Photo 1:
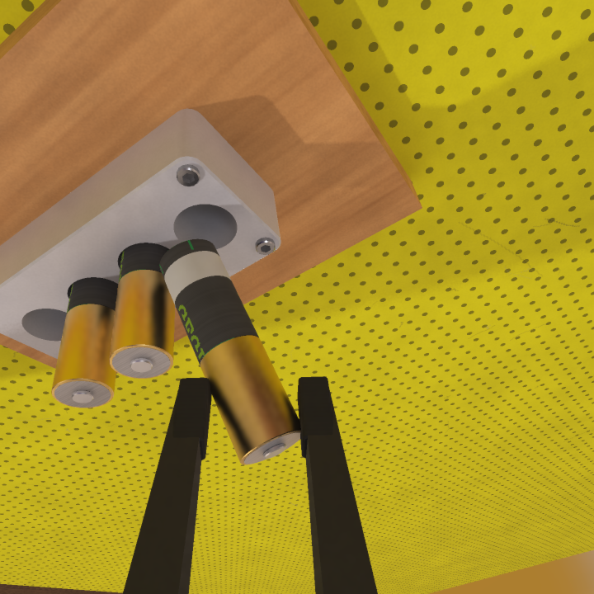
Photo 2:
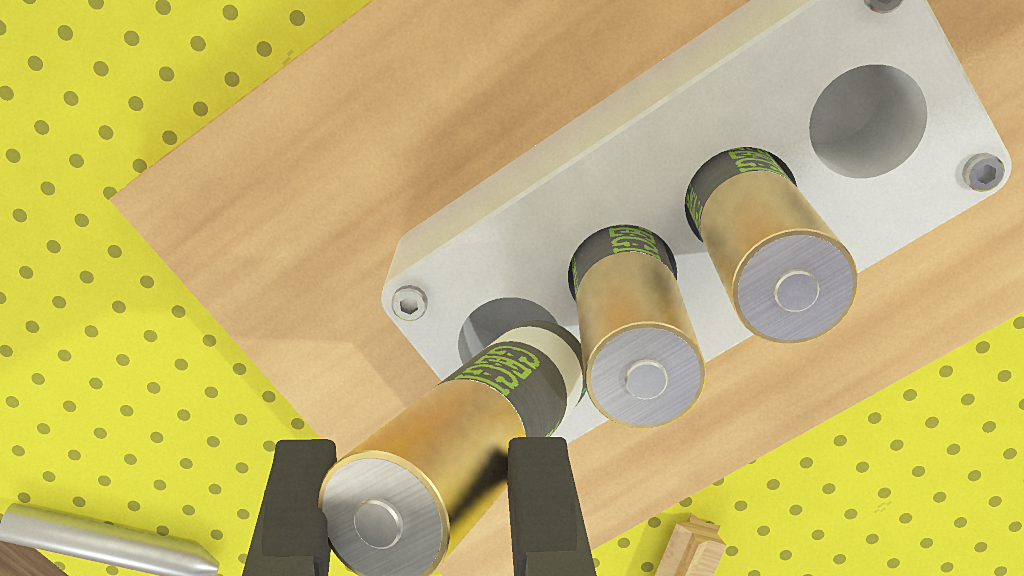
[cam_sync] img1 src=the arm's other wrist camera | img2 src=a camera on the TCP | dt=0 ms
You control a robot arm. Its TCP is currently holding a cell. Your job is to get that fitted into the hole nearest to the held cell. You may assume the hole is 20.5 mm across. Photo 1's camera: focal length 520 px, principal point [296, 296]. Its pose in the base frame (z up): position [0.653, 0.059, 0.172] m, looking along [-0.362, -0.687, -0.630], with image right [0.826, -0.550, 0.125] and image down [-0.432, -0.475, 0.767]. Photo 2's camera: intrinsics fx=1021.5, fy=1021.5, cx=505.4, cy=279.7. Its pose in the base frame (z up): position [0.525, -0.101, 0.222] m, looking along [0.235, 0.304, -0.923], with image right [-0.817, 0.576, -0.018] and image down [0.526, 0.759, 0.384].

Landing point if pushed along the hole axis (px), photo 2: [541, 340]
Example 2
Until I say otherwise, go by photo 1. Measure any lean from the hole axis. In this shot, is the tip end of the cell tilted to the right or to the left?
It's tilted to the left.
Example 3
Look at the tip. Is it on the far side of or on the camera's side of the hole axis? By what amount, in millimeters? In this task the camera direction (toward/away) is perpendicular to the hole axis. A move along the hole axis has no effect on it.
2 mm to the far side
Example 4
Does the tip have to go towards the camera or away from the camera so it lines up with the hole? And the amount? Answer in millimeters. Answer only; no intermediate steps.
2 mm towards
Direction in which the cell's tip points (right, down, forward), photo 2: [0.34, -0.21, 0.92]
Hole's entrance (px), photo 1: [205, 228]
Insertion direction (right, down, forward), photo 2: [0.02, -0.38, 0.92]
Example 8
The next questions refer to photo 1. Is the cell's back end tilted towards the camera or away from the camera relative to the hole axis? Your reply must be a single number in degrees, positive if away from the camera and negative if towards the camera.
7
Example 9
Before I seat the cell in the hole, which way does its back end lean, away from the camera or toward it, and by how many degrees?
Away from the camera, by 7 degrees.
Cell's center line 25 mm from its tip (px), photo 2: [493, 413]
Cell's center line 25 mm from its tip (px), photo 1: [217, 322]
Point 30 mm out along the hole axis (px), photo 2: [508, 425]
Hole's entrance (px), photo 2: [510, 345]
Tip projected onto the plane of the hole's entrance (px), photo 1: [188, 232]
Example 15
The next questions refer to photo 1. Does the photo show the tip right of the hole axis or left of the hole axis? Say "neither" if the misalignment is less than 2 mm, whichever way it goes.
Left
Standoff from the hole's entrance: 12 mm
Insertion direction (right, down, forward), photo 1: [-0.12, -0.77, 0.63]
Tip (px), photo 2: [542, 367]
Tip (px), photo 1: [187, 258]
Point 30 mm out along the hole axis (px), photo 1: [207, 299]
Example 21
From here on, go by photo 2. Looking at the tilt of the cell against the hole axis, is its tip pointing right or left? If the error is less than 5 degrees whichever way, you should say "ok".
Right
